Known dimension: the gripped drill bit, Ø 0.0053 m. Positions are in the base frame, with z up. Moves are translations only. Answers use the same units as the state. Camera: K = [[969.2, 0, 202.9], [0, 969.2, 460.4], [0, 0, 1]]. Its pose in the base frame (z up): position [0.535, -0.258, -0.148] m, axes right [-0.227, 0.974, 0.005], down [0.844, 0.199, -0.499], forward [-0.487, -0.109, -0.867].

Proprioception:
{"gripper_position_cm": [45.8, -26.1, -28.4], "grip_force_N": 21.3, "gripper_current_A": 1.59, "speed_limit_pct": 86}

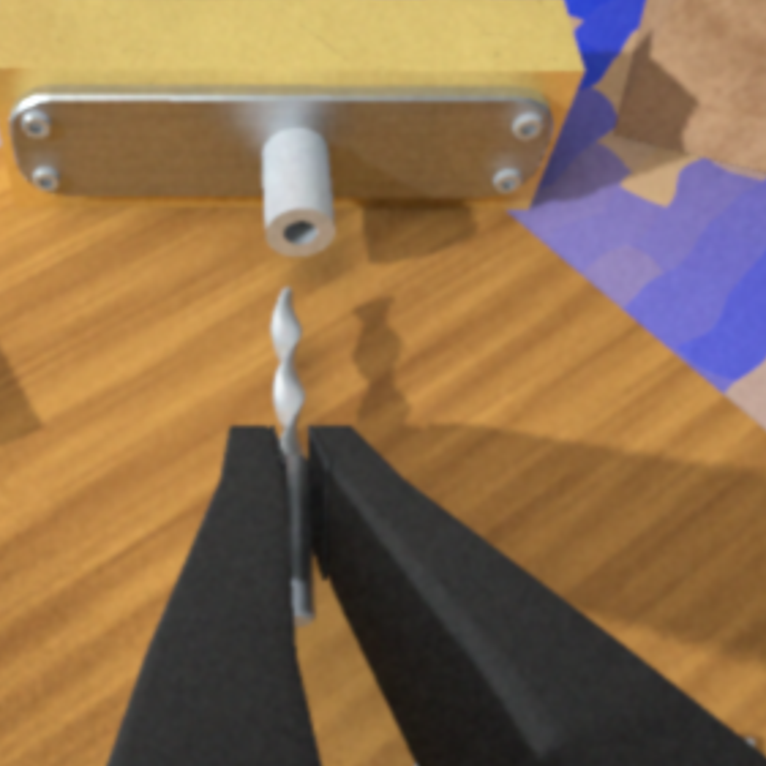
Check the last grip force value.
21.3 N
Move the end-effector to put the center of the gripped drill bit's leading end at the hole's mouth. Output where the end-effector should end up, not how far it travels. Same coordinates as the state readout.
[44.8, -26.1, -27.9]
